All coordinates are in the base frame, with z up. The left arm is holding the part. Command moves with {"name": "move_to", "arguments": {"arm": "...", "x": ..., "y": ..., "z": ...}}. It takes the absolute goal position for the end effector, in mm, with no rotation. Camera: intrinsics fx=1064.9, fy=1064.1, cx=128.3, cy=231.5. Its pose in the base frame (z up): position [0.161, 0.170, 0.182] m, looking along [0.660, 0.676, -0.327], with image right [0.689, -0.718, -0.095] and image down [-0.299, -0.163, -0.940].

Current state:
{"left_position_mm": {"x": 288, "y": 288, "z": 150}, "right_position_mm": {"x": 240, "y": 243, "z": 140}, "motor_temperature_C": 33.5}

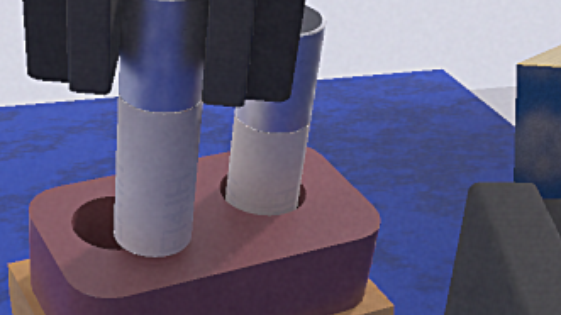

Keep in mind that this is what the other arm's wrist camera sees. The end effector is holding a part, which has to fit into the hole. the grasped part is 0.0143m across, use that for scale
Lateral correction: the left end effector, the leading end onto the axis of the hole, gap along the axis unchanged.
{"name": "move_to", "arguments": {"arm": "left", "x": 287, "y": 296, "z": 152}}
